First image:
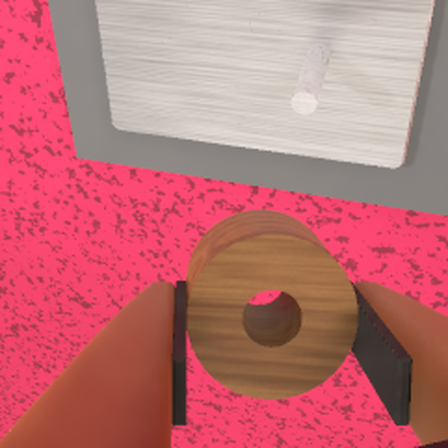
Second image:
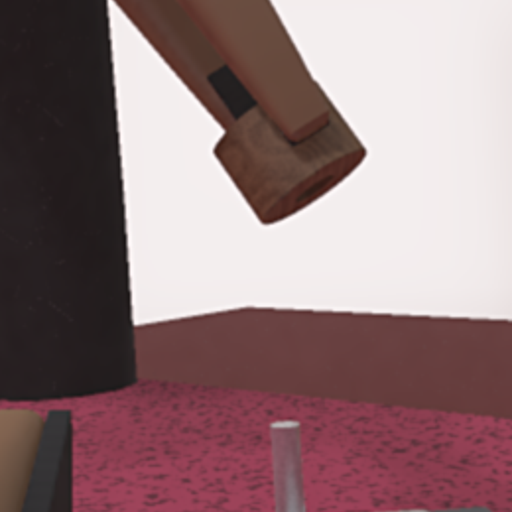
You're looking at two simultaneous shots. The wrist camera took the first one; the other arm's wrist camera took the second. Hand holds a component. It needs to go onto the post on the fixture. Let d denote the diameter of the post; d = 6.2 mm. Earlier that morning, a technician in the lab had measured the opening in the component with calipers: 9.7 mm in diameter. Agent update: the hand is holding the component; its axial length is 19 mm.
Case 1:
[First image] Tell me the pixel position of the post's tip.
(303, 103)
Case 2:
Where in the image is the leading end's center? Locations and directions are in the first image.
(259, 280)
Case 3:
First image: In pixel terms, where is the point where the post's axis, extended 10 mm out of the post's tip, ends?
(296, 125)
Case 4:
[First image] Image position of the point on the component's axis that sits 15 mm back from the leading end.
(269, 309)
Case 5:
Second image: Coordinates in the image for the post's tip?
(285, 424)
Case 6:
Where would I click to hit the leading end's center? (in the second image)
(315, 188)
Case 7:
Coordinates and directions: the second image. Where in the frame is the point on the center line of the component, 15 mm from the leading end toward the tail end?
(275, 132)
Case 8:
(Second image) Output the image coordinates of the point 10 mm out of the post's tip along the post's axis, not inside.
(282, 377)
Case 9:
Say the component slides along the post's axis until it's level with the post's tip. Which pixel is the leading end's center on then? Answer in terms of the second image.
(329, 421)
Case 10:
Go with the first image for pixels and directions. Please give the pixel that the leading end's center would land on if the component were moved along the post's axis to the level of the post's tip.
(302, 136)
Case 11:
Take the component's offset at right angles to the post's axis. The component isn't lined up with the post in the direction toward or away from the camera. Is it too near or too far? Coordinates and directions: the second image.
Too far
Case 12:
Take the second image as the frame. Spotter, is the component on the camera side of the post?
No
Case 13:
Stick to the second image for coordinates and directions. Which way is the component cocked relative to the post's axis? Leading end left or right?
Right
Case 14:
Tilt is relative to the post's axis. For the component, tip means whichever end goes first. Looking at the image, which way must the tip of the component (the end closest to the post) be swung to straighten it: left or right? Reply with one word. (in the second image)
left
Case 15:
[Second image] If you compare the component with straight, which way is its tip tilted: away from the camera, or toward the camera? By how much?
Toward the camera, 15 degrees
